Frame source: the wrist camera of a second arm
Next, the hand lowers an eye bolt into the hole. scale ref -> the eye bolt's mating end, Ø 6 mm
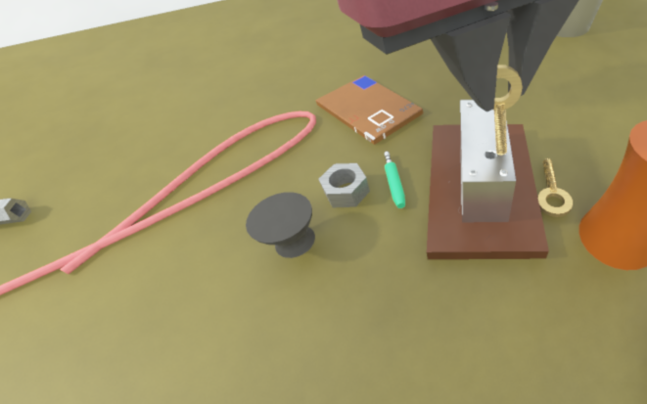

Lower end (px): (501, 151)
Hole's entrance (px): (490, 154)
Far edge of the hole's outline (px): (490, 150)
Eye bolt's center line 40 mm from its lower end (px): (498, 80)
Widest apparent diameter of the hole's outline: 12 px
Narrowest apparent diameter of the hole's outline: 8 px
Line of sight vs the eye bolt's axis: 55 degrees
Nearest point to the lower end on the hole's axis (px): (490, 152)
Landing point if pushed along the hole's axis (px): (501, 153)
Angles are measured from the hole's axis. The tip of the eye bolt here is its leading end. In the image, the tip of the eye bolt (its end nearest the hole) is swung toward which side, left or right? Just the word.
right
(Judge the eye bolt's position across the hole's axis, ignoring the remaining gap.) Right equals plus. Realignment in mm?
-5.8 mm
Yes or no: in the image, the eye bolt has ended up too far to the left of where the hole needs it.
No
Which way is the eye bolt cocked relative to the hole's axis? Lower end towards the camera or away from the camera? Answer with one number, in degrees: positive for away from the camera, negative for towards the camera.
-7
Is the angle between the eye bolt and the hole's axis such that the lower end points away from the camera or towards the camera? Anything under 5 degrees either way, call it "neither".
Towards
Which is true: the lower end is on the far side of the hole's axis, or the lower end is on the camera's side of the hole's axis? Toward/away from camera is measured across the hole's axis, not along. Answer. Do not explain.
Far side
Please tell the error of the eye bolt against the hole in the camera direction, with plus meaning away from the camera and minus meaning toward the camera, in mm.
+1.4 mm
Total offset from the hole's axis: 6.0 mm
